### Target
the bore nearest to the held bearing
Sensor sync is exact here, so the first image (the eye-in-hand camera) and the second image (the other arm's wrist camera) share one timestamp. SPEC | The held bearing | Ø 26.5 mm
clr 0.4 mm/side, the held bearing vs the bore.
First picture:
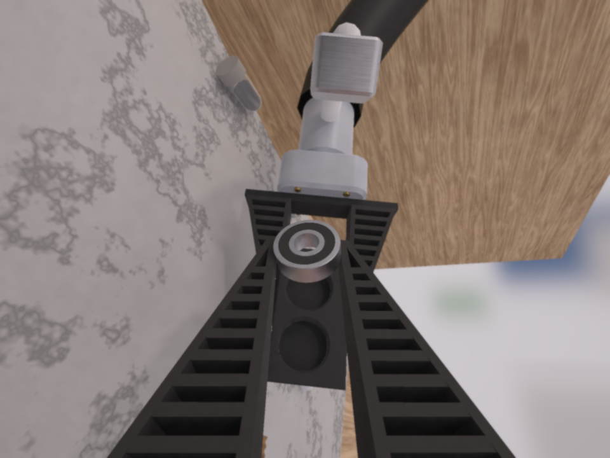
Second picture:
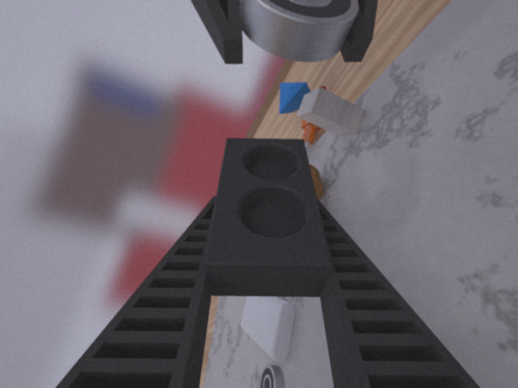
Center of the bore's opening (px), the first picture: (308, 286)
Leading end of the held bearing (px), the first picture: (308, 256)
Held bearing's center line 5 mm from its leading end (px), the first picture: (307, 247)
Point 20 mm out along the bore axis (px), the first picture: (309, 275)
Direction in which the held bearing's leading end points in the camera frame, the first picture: [0.11, 0.71, 0.69]
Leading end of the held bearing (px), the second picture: (291, 27)
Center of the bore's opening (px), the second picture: (273, 208)
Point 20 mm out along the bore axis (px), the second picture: (277, 169)
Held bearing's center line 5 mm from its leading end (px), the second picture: (298, 5)
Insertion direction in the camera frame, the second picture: [-0.01, 0.72, 0.70]
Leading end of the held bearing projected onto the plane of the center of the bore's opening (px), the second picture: (277, 198)
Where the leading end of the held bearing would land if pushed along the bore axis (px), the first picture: (305, 295)

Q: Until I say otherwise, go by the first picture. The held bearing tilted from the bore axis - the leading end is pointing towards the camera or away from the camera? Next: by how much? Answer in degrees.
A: 18 deg towards

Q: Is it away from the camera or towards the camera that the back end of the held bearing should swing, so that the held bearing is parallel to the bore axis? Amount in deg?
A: 18 deg towards

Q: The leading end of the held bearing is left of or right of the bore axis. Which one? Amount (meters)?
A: 0.0015 m left

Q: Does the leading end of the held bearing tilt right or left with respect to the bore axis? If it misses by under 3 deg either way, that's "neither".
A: Right

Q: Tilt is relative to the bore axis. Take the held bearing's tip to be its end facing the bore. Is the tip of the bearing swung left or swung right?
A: It's swung right.

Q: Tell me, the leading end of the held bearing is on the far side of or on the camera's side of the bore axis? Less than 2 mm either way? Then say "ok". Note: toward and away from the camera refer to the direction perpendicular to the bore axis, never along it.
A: Camera's side

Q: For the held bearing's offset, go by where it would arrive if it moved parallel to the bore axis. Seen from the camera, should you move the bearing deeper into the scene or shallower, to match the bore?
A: Deeper
